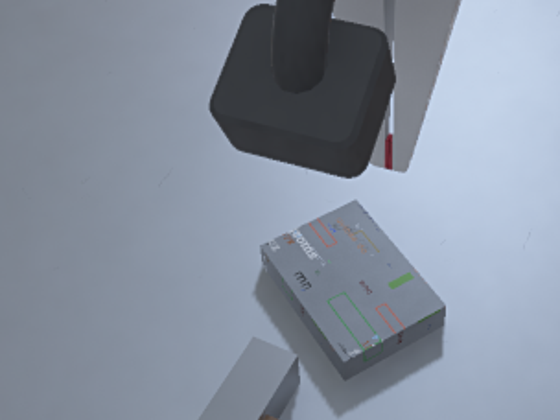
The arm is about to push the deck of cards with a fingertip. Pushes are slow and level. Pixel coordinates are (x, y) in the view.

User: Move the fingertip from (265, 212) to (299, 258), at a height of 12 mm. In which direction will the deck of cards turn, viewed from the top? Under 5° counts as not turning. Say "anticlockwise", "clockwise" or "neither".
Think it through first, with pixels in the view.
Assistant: In the view, it goes mostly down.
The center of mass is at (350, 284).
The push's line passes left of the center of mass.
Pushing down, left of the center of mass, turns it counterclockwise.
Answer: anticlockwise
